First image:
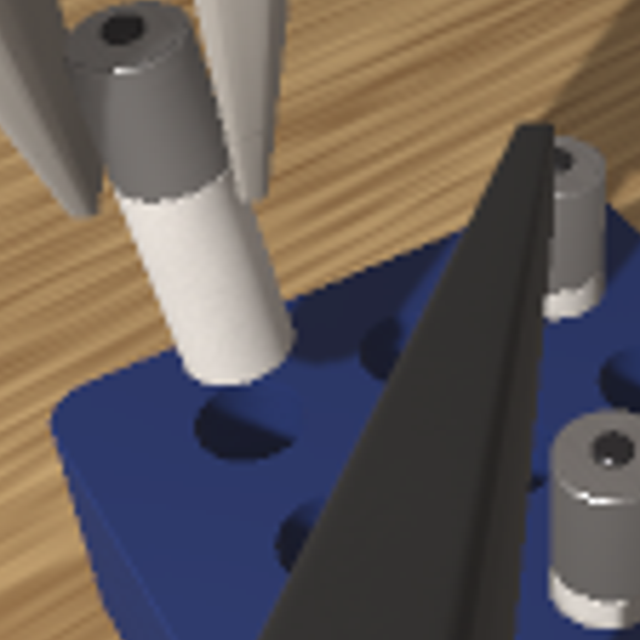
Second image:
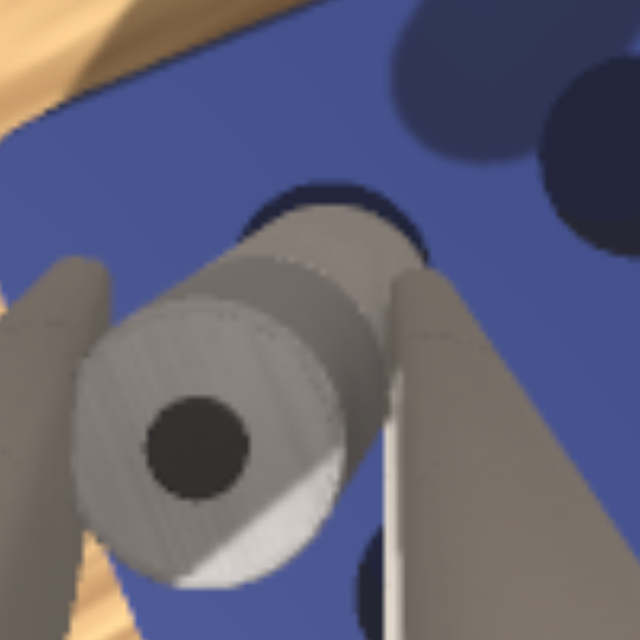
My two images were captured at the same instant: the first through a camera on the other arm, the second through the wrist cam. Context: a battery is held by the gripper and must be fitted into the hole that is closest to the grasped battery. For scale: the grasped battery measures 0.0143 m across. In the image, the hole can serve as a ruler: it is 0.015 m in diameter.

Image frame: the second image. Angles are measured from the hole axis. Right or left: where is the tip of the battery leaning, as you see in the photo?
right

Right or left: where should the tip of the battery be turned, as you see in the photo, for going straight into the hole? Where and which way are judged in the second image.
left
